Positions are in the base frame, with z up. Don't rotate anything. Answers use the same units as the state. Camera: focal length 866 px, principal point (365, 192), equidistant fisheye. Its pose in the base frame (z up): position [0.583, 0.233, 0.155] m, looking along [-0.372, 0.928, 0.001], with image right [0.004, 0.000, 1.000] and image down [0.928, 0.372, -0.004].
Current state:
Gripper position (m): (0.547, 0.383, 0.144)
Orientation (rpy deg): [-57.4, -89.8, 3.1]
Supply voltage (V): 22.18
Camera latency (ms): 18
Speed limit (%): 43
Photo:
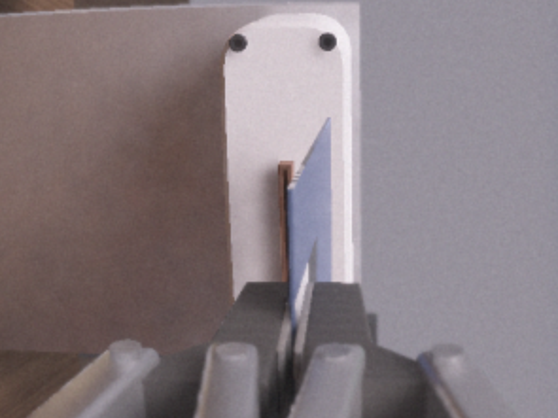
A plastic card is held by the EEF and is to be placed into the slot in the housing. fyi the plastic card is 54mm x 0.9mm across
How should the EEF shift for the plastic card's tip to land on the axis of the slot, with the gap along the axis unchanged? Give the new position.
(0.561, 0.393, 0.131)

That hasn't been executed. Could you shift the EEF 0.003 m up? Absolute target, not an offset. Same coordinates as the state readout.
(0.547, 0.383, 0.147)
